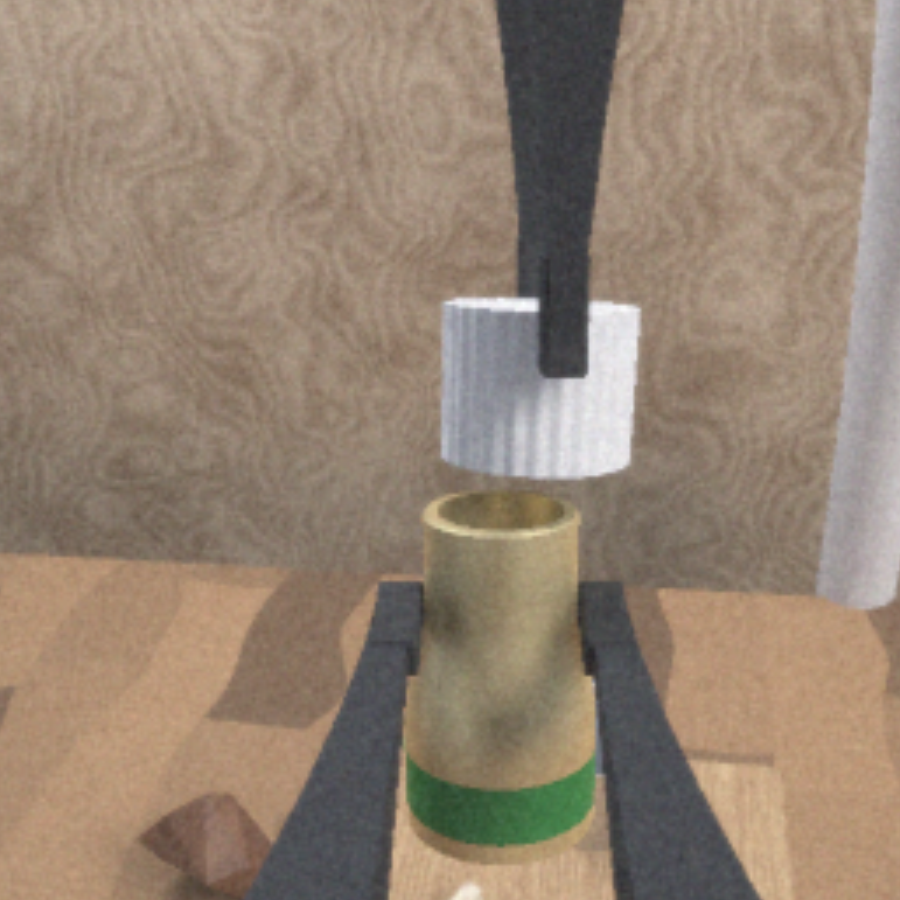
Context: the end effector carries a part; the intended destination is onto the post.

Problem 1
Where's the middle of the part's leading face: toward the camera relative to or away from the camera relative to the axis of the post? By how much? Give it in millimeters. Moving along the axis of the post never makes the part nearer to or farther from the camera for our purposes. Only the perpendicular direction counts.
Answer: away, 12 mm
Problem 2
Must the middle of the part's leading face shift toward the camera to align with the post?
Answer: yes
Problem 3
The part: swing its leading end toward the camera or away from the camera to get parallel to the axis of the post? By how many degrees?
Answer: away, 3°
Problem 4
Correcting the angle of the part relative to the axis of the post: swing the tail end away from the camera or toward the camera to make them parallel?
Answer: toward
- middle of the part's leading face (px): (535, 457)
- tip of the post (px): (500, 510)
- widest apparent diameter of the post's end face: 150 px
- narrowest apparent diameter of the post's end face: 45 px
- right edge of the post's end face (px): (575, 510)
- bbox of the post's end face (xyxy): [425, 489, 575, 533]
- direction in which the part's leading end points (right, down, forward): [-0.03, 0.95, 0.31]
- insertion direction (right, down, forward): [0.00, 0.93, 0.37]
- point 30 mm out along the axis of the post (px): (501, 330)
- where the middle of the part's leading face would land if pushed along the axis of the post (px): (534, 490)
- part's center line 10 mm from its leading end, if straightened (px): (535, 401)
